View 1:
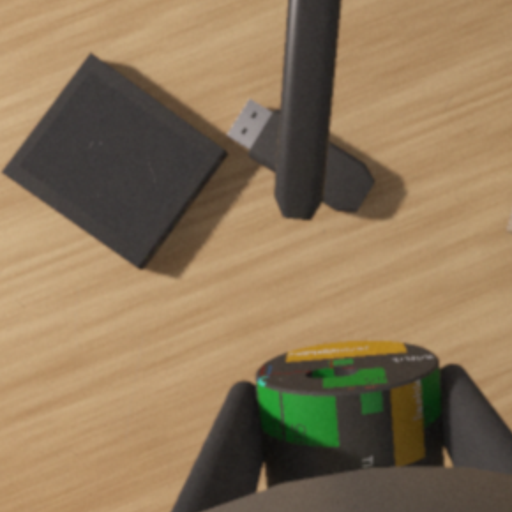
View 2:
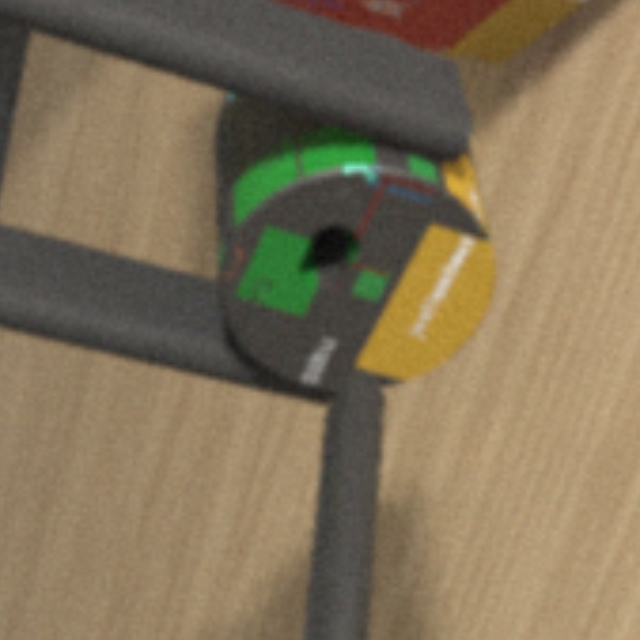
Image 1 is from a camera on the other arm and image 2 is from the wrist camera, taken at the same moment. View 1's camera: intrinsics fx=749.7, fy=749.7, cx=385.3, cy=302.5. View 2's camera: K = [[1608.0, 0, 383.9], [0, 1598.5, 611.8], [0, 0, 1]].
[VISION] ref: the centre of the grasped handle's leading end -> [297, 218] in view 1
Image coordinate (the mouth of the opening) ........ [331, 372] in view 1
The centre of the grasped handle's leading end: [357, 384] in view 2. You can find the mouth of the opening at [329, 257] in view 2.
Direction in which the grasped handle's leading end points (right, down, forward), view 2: [0.05, -0.82, 0.56]
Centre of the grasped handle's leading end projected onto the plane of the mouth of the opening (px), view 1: [310, 374]
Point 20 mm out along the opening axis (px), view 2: [338, 347]
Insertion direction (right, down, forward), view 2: [-0.09, -0.75, 0.66]
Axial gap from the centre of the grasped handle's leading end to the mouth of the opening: 32.4 mm
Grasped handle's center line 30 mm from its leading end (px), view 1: [310, 60]
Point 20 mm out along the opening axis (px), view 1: [324, 277]
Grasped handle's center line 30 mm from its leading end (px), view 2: [340, 578]
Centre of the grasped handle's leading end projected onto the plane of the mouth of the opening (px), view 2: [339, 232]

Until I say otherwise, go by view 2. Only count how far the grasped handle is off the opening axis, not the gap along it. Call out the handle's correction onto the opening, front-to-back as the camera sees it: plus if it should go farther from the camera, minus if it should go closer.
+4.0 mm

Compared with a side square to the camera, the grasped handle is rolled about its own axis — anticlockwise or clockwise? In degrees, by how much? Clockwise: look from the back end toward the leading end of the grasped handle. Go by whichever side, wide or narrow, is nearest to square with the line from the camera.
Clockwise, 21.7 deg

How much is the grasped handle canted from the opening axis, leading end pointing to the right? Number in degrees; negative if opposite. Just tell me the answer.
8.5

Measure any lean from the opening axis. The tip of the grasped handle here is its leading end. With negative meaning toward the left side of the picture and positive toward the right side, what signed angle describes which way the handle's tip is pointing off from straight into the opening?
+8.5°

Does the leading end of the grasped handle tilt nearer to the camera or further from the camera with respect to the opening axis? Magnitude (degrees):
Nearer, 6.5 deg

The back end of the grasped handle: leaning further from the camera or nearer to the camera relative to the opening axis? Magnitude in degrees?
Further, 6.5 deg
